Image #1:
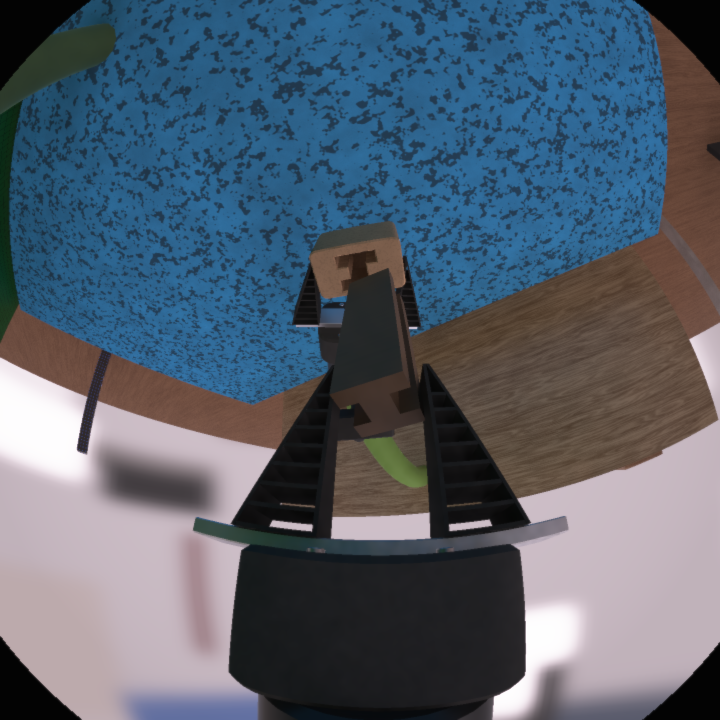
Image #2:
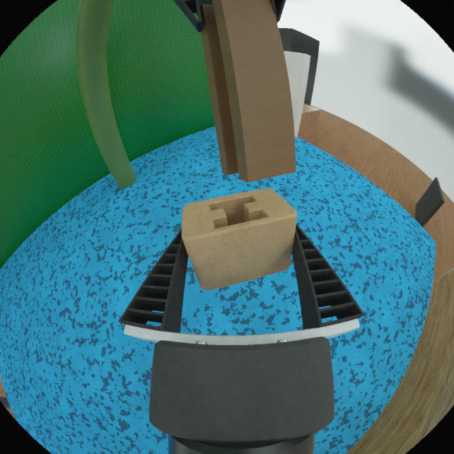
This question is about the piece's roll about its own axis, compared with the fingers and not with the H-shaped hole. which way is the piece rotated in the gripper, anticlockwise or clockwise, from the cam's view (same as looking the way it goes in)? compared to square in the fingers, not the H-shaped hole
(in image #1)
anticlockwise

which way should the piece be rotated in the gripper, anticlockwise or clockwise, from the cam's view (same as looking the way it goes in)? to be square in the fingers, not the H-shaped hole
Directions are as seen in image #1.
clockwise

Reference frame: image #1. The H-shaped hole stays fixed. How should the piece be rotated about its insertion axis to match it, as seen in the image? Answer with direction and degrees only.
clockwise 14 degrees

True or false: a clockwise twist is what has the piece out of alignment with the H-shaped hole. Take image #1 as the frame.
False

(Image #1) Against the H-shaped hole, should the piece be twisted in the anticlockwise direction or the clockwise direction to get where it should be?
clockwise

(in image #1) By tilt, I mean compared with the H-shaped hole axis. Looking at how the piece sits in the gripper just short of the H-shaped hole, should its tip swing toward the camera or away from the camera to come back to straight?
Its tip should swing 5° toward the camera.

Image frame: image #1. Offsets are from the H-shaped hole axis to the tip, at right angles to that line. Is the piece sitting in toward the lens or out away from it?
out

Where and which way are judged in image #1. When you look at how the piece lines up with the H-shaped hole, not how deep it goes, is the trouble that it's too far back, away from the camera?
Yes

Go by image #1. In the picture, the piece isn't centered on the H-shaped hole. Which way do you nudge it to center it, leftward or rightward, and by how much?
Leftward, 15.1 mm
